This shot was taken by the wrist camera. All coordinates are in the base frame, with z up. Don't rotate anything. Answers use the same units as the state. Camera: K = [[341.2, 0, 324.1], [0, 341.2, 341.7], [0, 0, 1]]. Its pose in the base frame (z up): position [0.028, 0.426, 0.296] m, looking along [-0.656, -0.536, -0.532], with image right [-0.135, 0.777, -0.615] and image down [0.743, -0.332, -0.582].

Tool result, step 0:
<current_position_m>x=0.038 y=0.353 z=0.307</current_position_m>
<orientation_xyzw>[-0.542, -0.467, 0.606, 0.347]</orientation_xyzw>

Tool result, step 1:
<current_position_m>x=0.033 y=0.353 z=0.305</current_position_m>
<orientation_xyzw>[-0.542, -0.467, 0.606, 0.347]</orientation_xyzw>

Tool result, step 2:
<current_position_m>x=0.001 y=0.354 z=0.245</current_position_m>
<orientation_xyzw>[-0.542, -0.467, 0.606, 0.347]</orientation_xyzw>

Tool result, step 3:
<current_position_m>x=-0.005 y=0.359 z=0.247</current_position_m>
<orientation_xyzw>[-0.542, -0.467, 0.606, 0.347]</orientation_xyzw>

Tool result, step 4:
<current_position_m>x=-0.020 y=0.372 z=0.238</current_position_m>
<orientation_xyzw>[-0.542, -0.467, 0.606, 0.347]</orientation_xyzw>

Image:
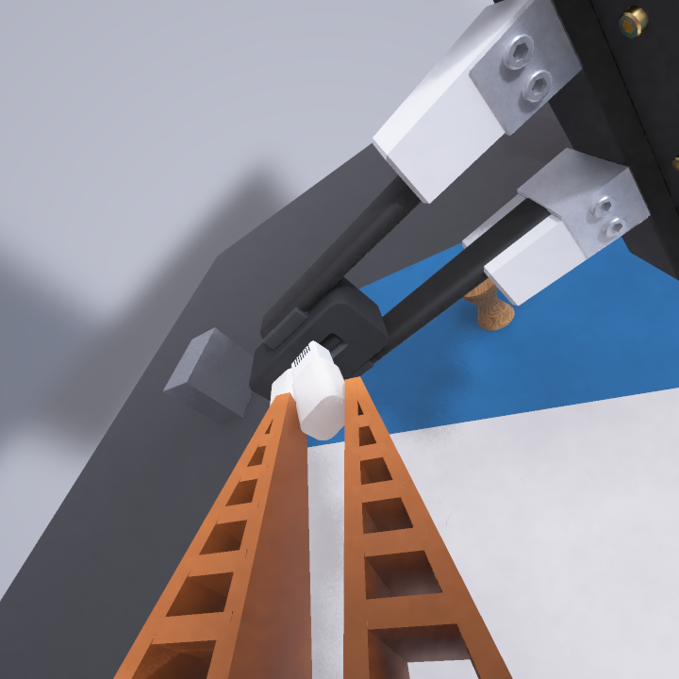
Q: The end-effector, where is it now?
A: x=-0.020 y=0.372 z=0.238
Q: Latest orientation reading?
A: [-0.542, -0.467, 0.606, 0.347]
